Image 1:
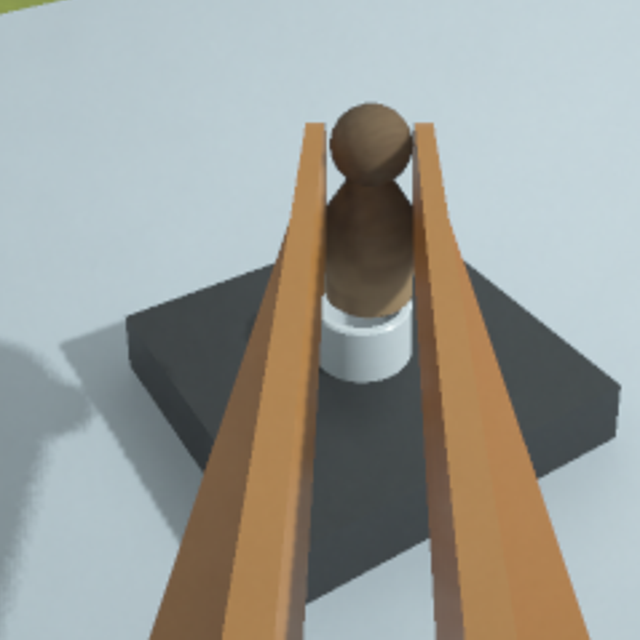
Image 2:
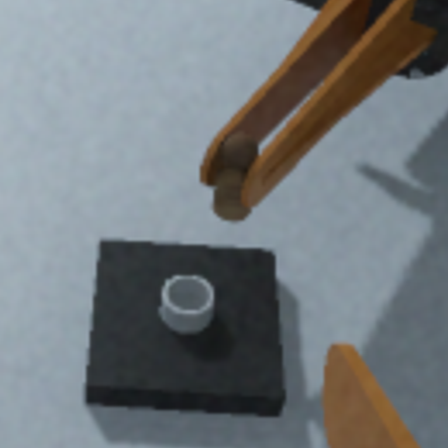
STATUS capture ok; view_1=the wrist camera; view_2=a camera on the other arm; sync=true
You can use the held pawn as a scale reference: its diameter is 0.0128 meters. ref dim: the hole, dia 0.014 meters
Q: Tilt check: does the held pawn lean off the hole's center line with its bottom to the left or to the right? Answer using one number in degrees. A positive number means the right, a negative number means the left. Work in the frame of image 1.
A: -1
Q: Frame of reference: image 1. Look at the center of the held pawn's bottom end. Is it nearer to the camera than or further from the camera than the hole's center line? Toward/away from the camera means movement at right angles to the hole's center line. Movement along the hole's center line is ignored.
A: Nearer
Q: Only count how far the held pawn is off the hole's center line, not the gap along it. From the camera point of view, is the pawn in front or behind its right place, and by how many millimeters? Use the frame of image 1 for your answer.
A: In front, 24.1 mm
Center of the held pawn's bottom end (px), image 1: (368, 292)
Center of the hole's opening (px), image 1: (362, 302)
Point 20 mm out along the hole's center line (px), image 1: (362, 201)
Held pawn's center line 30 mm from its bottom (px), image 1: (371, 108)
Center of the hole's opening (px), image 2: (188, 293)
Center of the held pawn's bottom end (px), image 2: (231, 208)
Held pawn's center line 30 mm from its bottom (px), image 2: (242, 138)
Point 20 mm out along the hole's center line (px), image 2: (194, 252)
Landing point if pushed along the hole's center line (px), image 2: (224, 249)
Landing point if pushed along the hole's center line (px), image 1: (368, 399)
